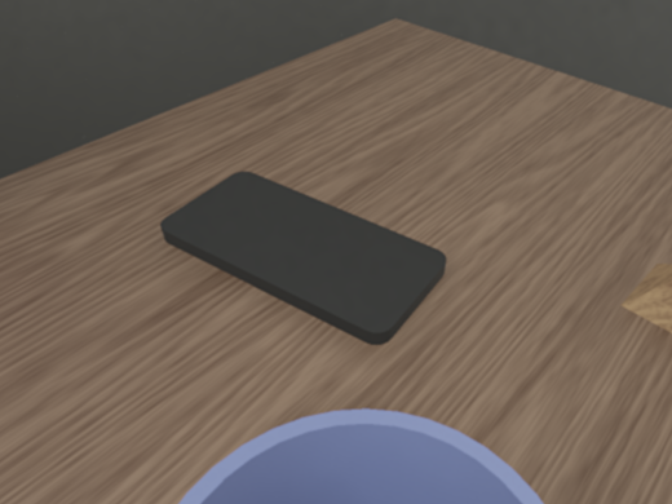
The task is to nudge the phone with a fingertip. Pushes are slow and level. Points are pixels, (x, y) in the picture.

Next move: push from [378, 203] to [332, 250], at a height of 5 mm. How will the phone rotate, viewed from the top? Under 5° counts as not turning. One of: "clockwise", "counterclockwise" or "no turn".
clockwise
